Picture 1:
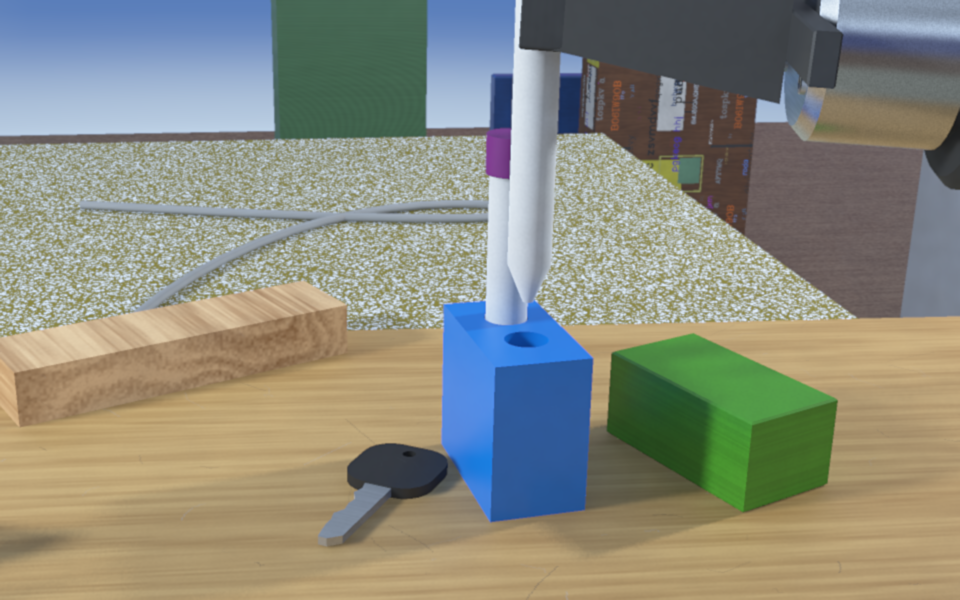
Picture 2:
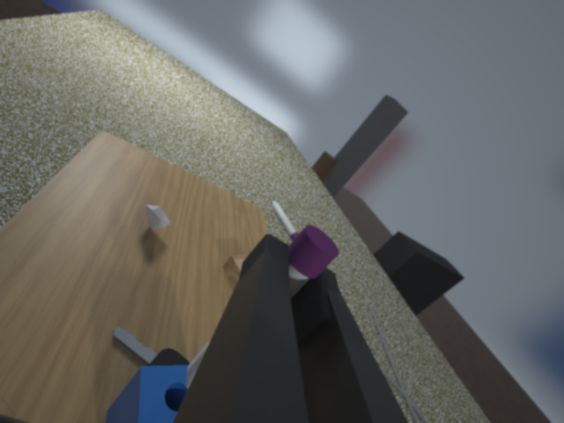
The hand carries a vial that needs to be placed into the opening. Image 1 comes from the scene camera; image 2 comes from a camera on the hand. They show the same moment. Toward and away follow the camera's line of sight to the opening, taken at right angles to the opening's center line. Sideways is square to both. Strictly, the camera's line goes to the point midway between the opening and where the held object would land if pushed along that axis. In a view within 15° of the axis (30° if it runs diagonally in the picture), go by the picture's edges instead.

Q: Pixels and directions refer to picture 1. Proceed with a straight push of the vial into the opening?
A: Yes. It's lined up and straight, so guide it straight in.
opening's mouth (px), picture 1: (526, 339)
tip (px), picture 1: (527, 301)
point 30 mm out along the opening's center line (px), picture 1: (530, 233)
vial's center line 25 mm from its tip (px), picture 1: (531, 211)
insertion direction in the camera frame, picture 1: [-0.02, 0.94, 0.33]
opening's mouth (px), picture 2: (177, 396)
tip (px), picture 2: (188, 384)
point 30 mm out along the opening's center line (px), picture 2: (209, 362)
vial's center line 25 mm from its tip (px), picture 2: (216, 355)
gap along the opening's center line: 11.0 mm
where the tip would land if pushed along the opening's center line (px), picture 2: (177, 396)
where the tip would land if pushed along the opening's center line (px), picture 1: (526, 339)
